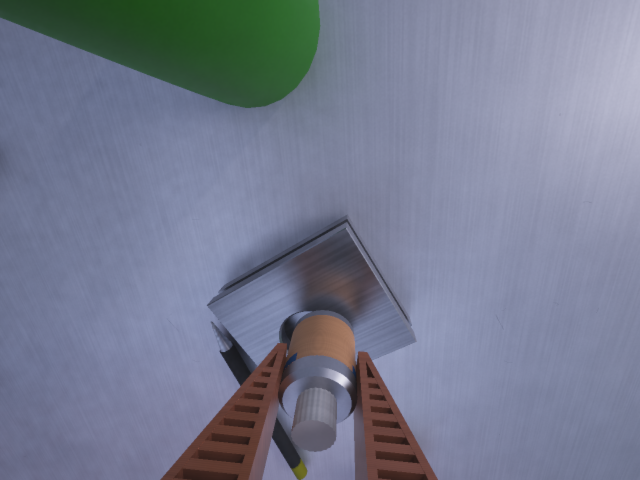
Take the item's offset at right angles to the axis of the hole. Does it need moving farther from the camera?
Yes.
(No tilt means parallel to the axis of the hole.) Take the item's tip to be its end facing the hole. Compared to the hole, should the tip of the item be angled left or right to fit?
Right.
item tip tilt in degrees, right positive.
-2
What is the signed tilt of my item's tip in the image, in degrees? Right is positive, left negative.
-2°
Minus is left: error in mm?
5.7 mm
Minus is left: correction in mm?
-5.7 mm
